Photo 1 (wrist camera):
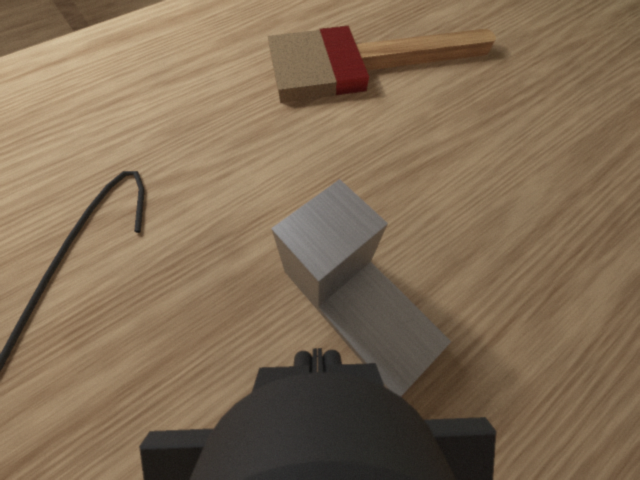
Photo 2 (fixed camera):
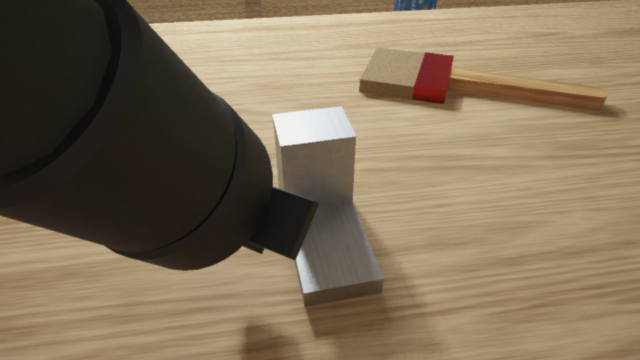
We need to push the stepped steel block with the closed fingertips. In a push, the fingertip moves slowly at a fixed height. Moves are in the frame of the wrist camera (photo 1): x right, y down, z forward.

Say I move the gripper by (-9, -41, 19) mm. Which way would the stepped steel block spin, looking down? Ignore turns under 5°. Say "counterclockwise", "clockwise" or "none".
clockwise

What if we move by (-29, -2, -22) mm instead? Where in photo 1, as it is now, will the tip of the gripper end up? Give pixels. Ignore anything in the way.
(235, 386)

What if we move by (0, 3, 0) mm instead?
(317, 372)
